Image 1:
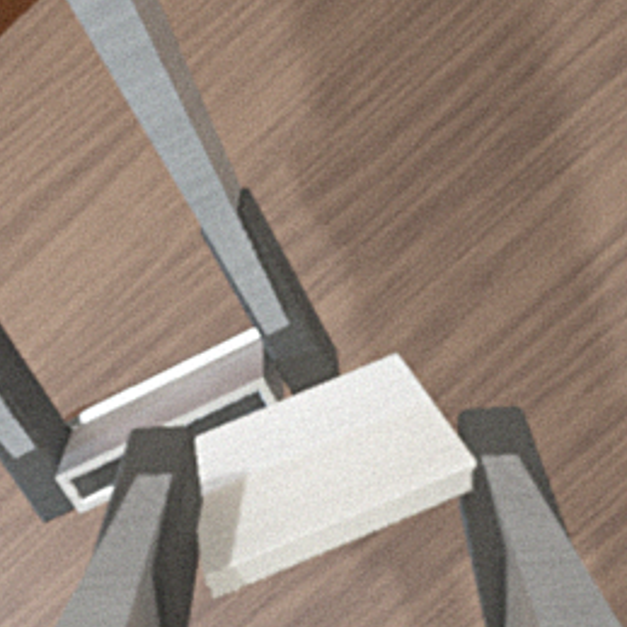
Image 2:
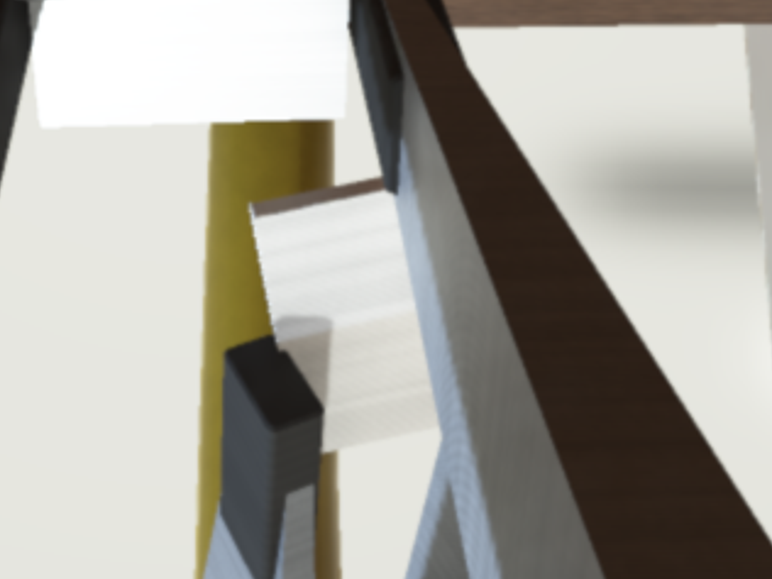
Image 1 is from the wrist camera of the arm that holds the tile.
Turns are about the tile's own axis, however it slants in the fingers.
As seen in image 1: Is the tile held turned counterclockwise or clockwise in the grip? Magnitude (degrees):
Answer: counterclockwise, 18°
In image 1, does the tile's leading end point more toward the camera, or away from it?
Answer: away
